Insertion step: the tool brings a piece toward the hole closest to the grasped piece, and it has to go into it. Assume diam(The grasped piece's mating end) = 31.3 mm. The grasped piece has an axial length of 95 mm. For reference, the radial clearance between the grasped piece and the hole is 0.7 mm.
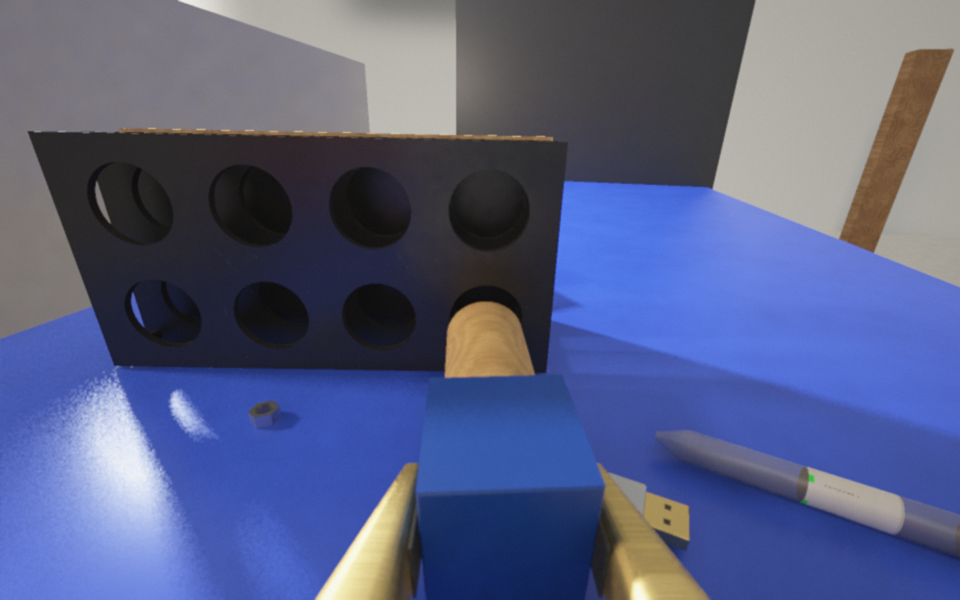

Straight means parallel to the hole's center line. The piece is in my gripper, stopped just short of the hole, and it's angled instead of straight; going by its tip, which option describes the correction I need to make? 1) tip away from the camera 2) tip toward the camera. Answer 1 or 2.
1
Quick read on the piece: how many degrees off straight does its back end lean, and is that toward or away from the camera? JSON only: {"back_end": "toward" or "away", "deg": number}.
{"back_end": "away", "deg": 3}
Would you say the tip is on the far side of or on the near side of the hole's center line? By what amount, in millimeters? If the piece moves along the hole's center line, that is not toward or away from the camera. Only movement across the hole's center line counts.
Far side, 2.0 mm
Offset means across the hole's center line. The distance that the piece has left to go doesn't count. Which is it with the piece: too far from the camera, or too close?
Too far from the camera, 2.0 mm.
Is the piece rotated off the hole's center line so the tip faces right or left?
Left
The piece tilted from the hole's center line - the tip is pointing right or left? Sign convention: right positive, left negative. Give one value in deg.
-2
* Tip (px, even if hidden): [484, 333]
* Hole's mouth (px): [486, 319]
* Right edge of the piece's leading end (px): [516, 331]
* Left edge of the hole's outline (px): [449, 320]
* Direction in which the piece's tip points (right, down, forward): [-0.04, -0.42, 0.91]
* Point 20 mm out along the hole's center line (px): [487, 341]
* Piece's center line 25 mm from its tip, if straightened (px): [485, 364]
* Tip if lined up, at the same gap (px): [486, 329]
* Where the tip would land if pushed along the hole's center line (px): [484, 324]
